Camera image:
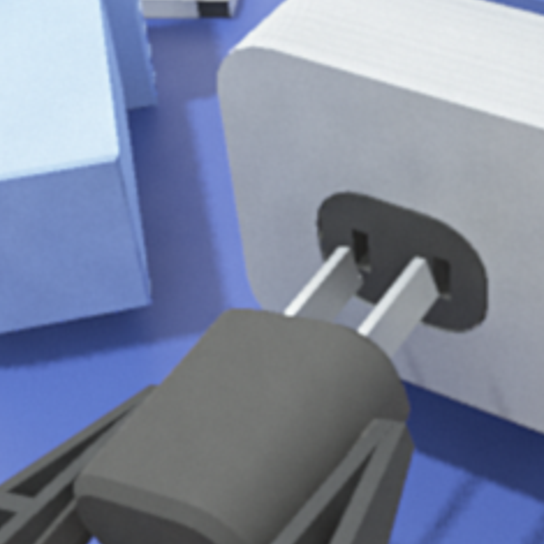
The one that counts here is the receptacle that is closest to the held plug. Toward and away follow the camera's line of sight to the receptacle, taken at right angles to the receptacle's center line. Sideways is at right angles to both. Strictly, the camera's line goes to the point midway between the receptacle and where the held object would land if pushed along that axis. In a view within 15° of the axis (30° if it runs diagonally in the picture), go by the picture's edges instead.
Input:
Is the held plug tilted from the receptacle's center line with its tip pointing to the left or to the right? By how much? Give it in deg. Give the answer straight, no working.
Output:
0°
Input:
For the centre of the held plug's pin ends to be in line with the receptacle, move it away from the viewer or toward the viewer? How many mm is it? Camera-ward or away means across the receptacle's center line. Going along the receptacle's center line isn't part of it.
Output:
2 mm away
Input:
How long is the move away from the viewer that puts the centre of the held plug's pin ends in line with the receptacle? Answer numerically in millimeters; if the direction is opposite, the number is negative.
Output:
2
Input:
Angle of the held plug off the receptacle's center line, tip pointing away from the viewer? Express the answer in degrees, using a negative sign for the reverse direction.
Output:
-4
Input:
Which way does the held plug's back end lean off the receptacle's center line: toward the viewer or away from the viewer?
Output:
away
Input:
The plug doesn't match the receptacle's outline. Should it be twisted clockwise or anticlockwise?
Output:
clockwise
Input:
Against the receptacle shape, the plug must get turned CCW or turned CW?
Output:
CW
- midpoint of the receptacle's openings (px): (401, 264)
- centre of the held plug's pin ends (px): (390, 269)
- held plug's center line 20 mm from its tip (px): (308, 370)
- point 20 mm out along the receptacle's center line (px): (326, 359)
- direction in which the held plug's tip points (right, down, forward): [0.49, -0.62, 0.61]
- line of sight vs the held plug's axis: 56°
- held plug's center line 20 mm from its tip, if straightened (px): (312, 367)
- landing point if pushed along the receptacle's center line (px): (402, 253)
